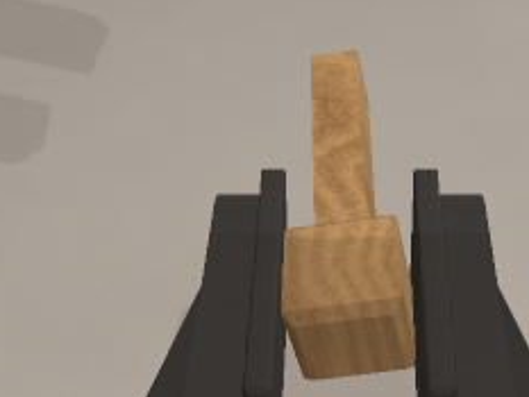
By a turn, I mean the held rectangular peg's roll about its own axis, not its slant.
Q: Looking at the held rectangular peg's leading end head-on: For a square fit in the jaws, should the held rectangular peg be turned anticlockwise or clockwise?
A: anticlockwise

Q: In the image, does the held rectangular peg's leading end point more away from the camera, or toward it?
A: away

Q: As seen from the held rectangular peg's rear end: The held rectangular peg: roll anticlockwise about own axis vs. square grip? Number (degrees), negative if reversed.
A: 10
